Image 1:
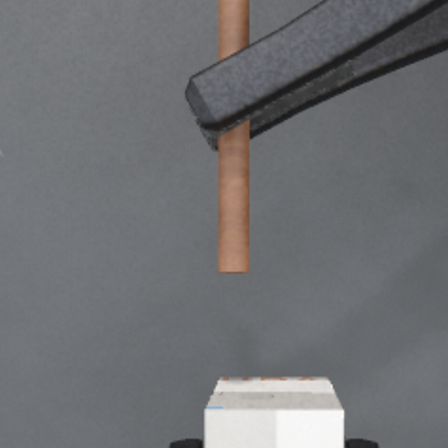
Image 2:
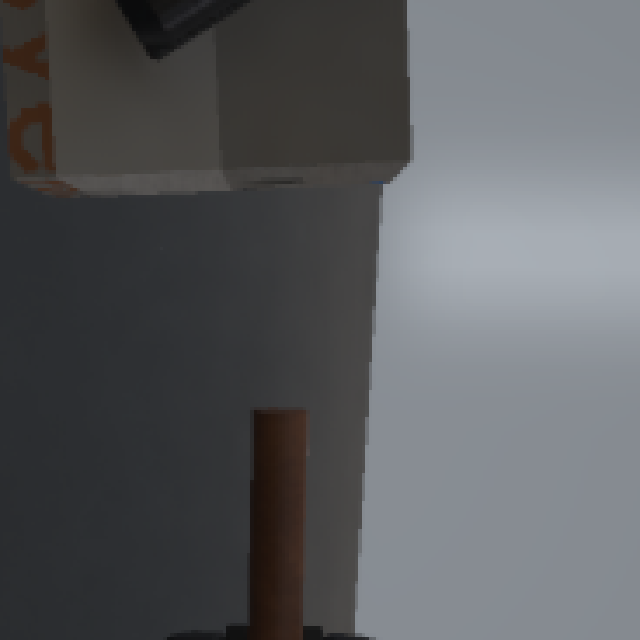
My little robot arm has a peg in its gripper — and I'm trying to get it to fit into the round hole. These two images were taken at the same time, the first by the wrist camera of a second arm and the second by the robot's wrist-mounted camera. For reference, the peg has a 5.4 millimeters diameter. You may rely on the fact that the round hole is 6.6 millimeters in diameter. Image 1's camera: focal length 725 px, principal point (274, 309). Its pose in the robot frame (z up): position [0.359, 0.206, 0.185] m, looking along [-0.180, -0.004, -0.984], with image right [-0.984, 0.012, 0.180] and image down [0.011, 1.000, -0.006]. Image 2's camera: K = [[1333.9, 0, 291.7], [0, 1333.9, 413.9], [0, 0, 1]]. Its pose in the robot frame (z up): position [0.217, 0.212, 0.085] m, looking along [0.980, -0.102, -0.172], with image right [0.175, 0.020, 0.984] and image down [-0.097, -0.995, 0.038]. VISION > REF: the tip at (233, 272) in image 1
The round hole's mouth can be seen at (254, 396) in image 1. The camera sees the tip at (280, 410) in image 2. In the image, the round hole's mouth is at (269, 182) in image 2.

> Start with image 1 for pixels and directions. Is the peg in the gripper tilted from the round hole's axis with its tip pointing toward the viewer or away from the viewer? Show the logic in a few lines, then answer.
If it were straight, the peg would be seen about 89° from end-on
It's seen about 94° from end-on
Its tail end leans 94 - 89 = 5° away from the viewer, so its tip points toward the viewer
Answer: toward
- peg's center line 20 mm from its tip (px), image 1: (233, 156)
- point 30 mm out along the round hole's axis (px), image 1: (254, 223)
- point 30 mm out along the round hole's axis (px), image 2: (283, 501)
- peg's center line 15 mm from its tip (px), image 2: (276, 562)
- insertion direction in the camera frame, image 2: [-0.04, -0.99, -0.09]
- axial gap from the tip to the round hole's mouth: 21.6 mm
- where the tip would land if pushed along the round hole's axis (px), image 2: (270, 185)
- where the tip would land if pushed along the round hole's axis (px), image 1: (234, 396)
